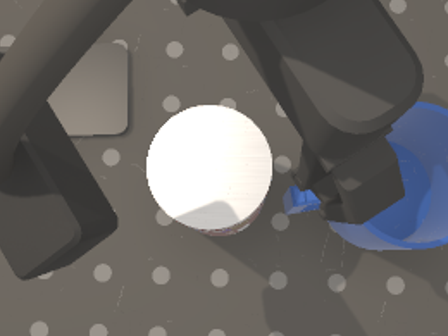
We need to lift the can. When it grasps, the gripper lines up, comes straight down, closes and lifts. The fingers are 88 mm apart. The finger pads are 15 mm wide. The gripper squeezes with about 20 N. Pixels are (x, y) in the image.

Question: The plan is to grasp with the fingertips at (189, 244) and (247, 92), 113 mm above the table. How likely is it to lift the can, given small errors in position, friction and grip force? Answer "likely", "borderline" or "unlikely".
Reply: likely
